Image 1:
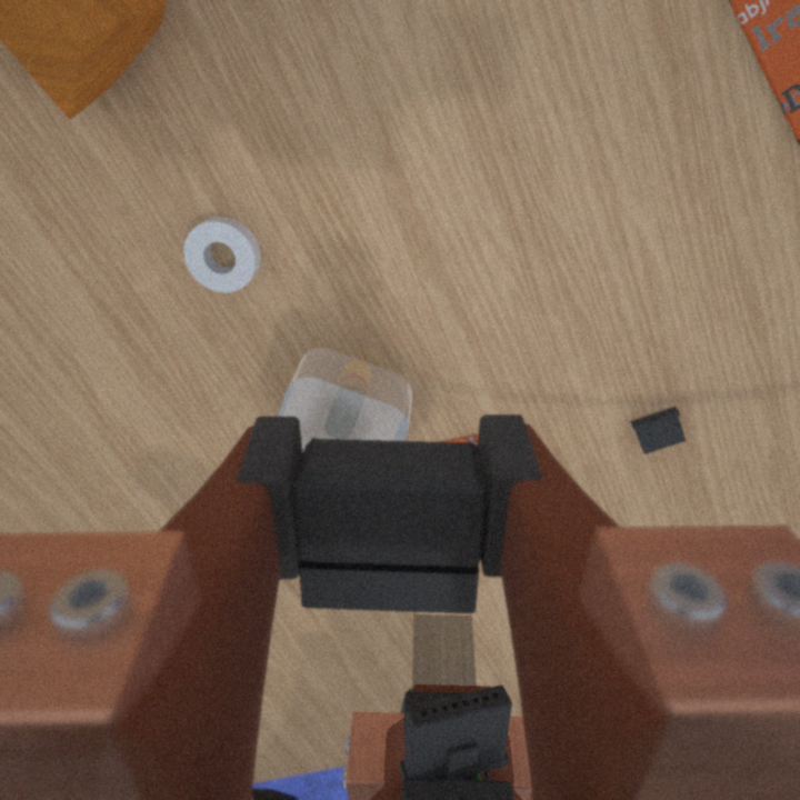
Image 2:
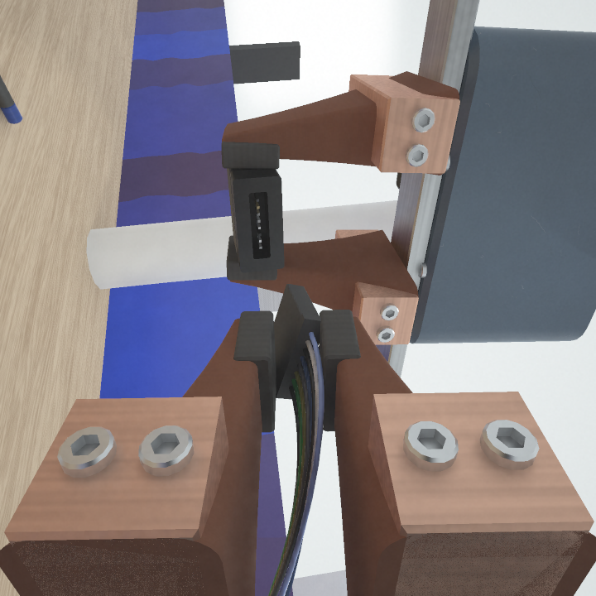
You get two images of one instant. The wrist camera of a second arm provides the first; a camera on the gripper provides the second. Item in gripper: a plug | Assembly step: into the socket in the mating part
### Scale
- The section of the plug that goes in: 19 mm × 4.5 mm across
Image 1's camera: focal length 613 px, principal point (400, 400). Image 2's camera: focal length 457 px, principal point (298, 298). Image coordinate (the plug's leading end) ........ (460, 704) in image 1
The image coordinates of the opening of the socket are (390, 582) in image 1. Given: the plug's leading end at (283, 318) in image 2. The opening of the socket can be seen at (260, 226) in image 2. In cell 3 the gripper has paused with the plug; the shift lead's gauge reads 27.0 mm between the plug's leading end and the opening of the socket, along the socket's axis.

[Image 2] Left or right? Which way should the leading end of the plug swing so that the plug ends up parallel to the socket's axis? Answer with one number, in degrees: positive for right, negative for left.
2

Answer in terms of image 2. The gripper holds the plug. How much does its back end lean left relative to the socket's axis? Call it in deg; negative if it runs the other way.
-2

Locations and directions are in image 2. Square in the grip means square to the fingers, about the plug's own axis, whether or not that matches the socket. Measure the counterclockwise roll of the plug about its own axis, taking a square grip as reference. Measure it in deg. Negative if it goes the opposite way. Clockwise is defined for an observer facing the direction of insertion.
-18

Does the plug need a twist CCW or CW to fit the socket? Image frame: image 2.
It needs a 19° twist CCW.

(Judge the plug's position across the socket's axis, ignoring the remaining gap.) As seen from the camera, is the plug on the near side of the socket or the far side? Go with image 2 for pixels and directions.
far

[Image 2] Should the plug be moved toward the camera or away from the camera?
toward the camera
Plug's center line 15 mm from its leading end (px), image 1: (454, 760)
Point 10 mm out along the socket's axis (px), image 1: (390, 627)
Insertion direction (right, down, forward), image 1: [0.01, -0.90, -0.43]
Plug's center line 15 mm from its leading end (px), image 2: (298, 355)
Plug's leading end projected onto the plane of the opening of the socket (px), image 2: (266, 267)
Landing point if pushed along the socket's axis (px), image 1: (468, 590)

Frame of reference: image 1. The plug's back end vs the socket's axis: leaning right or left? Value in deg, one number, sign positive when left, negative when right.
1

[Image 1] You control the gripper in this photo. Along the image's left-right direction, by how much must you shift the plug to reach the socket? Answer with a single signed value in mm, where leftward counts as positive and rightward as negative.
+12.8 mm

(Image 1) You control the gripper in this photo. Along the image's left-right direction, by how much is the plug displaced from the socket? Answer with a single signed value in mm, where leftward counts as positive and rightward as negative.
-12.8 mm
